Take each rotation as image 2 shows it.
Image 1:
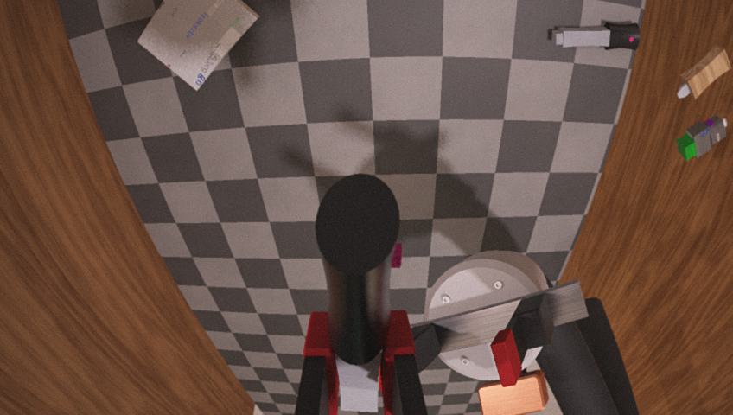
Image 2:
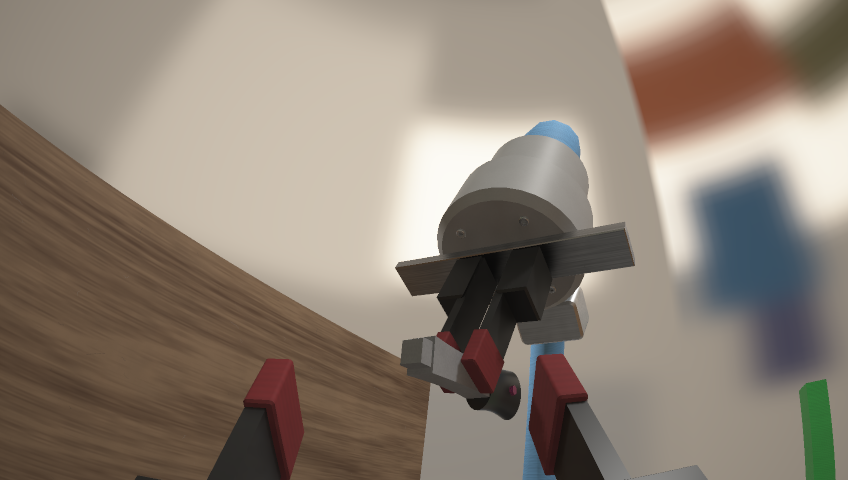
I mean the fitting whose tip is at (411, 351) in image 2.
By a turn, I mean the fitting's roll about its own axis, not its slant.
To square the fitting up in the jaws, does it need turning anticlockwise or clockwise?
Clockwise
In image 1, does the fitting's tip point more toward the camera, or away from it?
Away
